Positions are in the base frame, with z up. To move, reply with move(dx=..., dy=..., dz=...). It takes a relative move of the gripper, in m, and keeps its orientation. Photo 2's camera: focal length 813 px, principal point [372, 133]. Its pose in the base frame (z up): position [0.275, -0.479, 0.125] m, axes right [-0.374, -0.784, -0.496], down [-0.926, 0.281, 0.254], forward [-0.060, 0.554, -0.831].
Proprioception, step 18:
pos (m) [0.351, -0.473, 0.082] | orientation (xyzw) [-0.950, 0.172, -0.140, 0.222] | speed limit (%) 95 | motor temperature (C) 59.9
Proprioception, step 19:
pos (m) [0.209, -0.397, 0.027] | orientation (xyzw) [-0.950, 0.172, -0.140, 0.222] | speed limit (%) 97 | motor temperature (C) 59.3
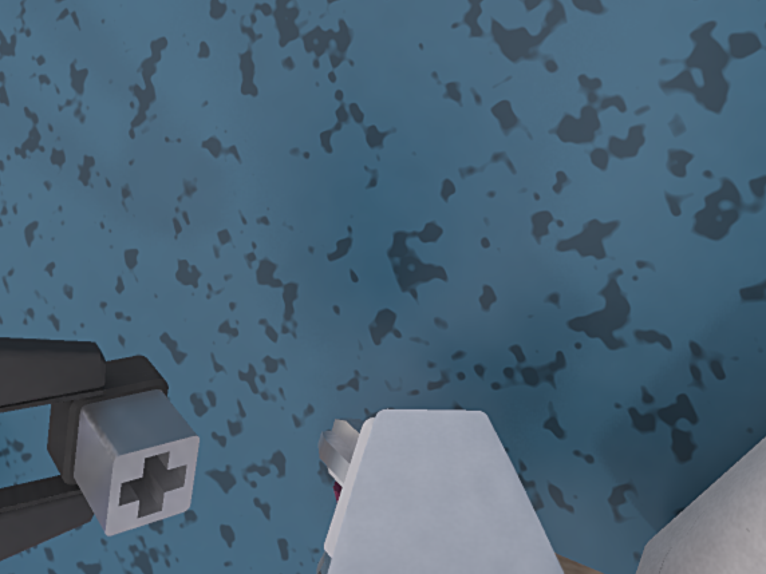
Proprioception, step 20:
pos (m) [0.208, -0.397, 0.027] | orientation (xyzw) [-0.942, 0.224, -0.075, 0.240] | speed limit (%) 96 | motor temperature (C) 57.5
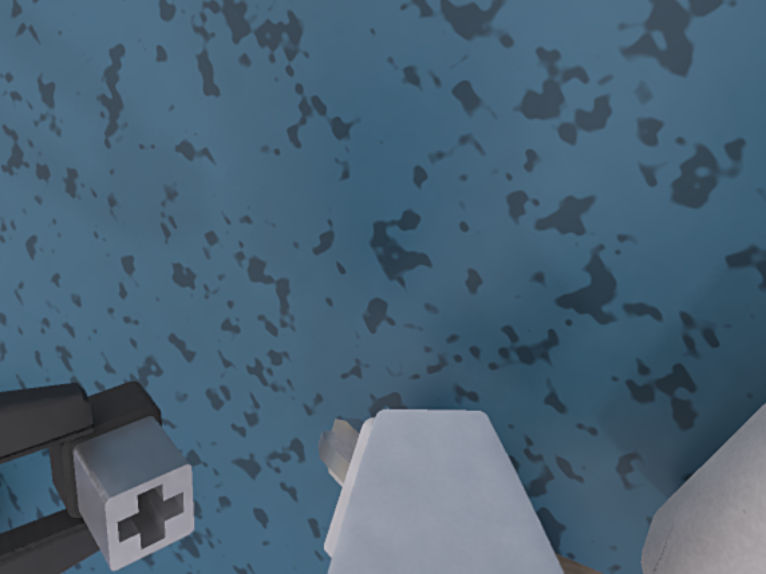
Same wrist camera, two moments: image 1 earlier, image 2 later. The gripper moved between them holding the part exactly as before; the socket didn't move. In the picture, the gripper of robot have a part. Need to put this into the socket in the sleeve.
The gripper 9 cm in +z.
move(dx=0.000, dy=0.000, dz=0.090)
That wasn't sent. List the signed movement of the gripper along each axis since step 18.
[-0.143, 0.076, -0.055]
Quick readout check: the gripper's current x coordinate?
0.208 m
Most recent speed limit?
96%
